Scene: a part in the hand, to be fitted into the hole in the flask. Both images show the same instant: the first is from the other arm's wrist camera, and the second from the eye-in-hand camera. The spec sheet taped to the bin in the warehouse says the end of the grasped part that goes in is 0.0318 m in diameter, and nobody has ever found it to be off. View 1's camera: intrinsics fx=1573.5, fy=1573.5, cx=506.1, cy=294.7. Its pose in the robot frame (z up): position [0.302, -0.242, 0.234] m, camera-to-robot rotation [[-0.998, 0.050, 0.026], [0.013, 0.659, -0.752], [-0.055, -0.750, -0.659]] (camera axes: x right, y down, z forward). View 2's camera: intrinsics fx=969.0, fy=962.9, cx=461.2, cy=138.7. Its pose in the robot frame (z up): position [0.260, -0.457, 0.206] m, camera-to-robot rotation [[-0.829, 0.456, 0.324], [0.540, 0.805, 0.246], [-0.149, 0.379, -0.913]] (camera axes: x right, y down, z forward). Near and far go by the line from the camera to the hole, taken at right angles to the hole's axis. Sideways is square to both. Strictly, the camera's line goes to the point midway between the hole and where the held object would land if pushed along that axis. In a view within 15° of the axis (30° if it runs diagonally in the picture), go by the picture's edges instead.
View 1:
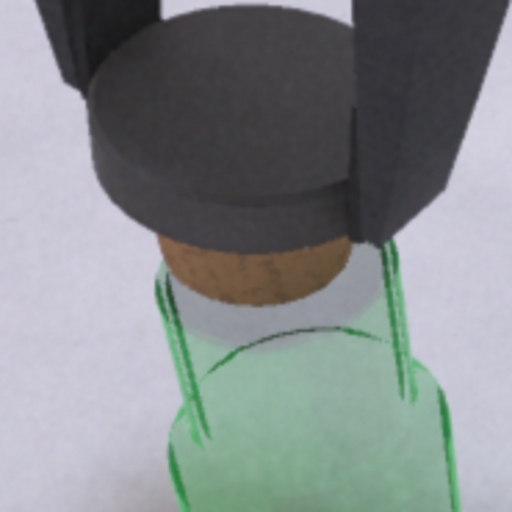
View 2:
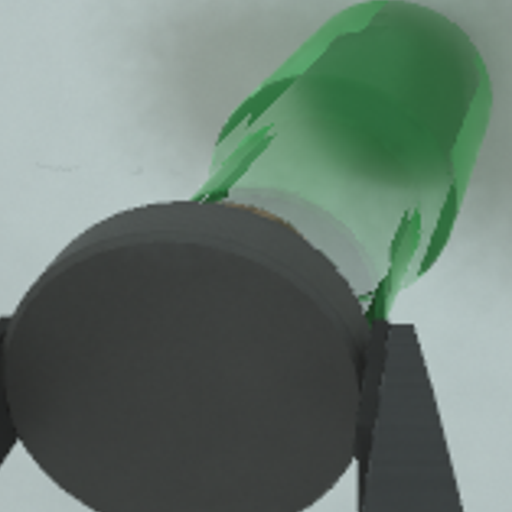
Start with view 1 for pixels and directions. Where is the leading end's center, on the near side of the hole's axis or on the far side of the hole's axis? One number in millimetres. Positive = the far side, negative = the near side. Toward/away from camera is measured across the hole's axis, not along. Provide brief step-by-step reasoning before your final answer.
View 1: leading end at (257, 239), hole at (276, 267)
View 2: leading end at (232, 289), hole at (268, 293)
Let g be the gap along the axis, d the offset away from view 1's camera, and s the offset to the right in view 1
s ≈ -2.0 mm
In view 1 it looks 4.6 mm out along the axis: 0.78 g + 0.63 d = 4.6
In view 2 it looks -4.8 mm across the axis (right is positive): -0.98 d + 0.22 s = -4.8
Solving: g = 2.3 mm, d = 4.4 mm
Answer: 4.4

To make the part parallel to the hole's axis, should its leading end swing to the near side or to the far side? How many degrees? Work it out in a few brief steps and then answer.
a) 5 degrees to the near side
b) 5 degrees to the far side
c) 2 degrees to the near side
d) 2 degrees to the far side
Leading end at (257, 239)
20 mm back along its center line: (255, 133)
If it were straight, that would be at (234, 128)
The difference has a component of 6.9 px to the near side
At about 4.08 px/mm, that's 6.9 / 4.08 = 1.7 mm
Its rear end leans asin(1.7 / 20) = 5° that way, so its leading end points to the far side
Answer: a

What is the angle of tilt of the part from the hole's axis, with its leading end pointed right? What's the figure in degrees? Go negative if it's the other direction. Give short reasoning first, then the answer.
Leading end at (257, 239)
20 mm back along its center line: (255, 133)
If it were straight, that would be at (234, 128)
The difference has a component of 19.4 px right
At about 7.29 px/mm, that's 19.4 / 7.29 = 2.7 mm
Its rear end leans asin(2.7 / 20) = 8° that way, so its leading end points left
Answer: -8
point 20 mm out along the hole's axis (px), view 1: (254, 157)
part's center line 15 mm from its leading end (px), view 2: (207, 345)
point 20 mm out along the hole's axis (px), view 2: (217, 373)
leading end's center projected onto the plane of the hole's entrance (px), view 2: (237, 281)
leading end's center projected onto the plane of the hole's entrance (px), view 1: (259, 252)

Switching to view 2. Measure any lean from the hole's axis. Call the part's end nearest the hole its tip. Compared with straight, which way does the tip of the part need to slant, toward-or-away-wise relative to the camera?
Toward the camera
